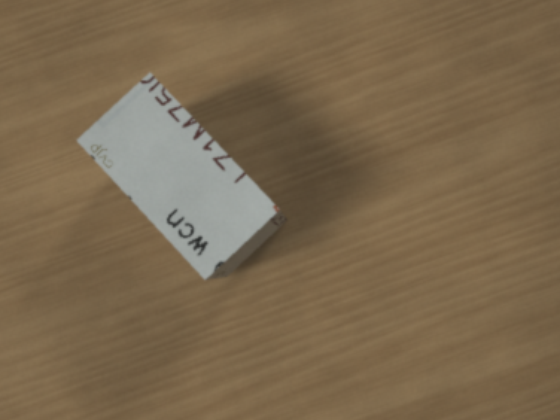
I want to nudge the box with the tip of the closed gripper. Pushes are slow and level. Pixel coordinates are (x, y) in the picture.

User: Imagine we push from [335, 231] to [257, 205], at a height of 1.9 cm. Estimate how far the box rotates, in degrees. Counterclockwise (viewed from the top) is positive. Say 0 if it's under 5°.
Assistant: 0
